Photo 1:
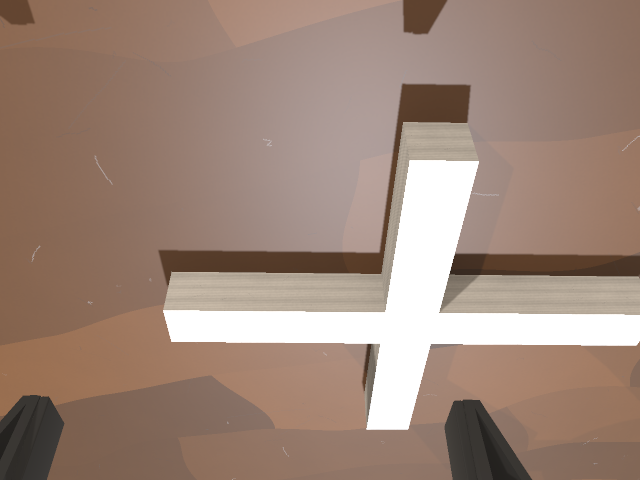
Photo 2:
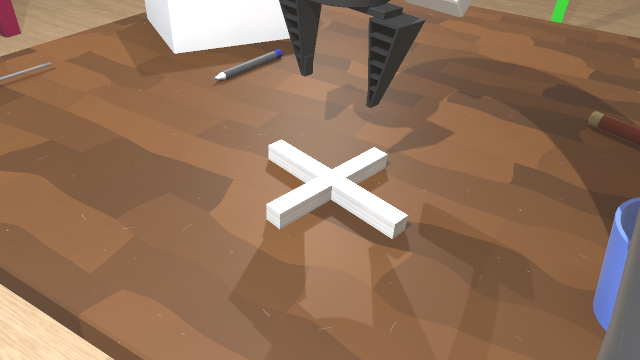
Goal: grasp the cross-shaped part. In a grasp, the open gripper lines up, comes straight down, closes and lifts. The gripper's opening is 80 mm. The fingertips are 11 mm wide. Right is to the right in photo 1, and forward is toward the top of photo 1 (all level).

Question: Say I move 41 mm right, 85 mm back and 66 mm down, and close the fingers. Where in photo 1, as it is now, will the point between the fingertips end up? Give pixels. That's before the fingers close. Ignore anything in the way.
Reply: [390, 363]

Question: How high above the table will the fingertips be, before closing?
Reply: 6 mm

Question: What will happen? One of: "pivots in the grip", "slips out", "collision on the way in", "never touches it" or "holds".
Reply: holds

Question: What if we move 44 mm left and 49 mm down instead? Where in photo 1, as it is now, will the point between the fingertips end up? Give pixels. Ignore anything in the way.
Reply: [98, 242]

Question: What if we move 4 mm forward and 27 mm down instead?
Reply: [261, 294]
